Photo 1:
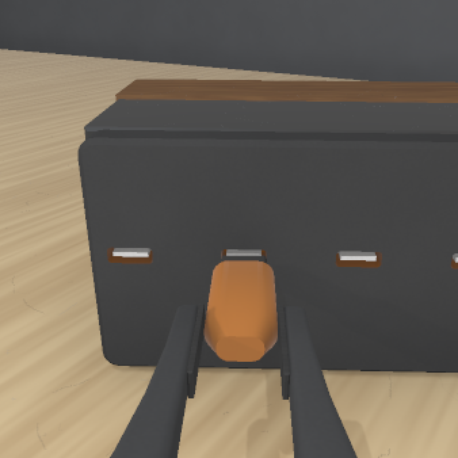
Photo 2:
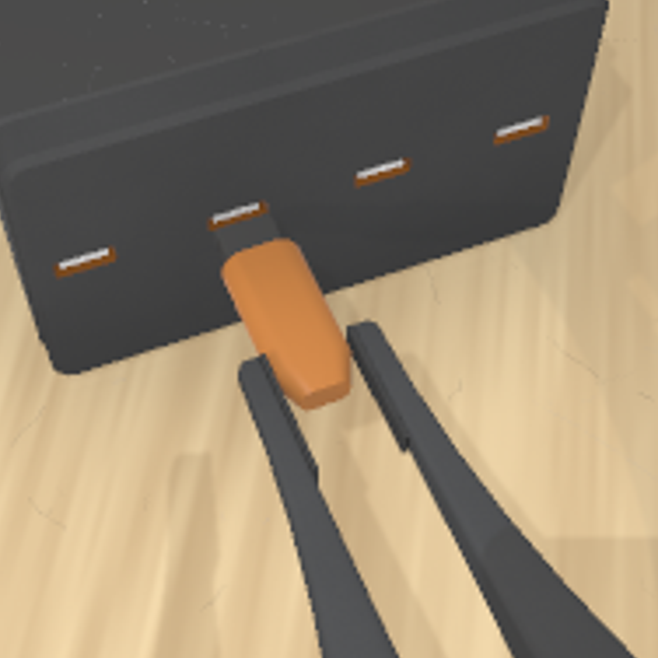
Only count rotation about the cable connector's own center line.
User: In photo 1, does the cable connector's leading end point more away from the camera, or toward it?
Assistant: Away
